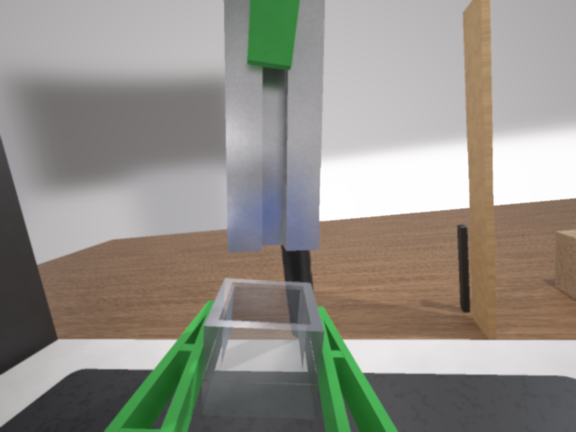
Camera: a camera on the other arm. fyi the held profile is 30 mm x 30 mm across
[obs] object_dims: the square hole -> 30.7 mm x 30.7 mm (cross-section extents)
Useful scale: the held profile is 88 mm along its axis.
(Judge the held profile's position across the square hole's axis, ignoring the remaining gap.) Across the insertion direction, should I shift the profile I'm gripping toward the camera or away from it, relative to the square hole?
I should shift it away from the camera.
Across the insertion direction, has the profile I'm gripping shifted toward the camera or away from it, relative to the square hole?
It has shifted toward the camera.
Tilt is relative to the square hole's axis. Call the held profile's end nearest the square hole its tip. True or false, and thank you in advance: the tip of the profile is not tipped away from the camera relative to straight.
True
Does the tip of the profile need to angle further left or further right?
Further left
